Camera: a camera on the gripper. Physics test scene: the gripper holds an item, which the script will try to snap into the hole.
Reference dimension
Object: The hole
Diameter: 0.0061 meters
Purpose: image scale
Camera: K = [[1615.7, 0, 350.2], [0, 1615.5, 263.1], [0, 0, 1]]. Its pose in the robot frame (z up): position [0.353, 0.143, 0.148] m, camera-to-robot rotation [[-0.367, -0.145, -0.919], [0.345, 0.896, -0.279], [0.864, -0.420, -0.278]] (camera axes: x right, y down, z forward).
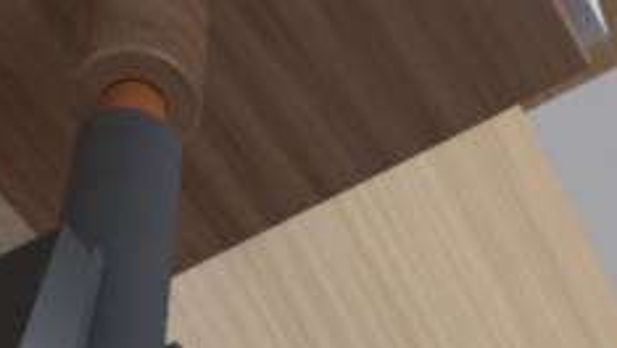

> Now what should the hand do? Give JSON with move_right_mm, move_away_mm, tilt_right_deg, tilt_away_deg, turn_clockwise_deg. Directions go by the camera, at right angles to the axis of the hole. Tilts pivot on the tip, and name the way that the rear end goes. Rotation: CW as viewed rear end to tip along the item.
{"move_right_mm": 0.0, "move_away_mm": 0.0, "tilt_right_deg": 0, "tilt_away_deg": 0, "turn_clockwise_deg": 0}
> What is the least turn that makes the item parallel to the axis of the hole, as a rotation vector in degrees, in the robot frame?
[0, 0, 0]
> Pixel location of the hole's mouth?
[133, 107]
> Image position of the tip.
[133, 108]
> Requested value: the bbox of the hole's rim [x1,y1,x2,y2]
[99, 78, 166, 135]
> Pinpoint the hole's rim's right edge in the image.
[166, 111]
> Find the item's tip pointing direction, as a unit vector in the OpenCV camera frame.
[-0.04, -0.60, 0.80]
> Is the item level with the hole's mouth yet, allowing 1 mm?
Yes
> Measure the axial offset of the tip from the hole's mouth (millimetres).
0.2 mm
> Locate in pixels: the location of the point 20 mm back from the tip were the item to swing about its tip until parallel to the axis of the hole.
[116, 240]
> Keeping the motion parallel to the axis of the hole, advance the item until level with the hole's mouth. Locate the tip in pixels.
[133, 107]
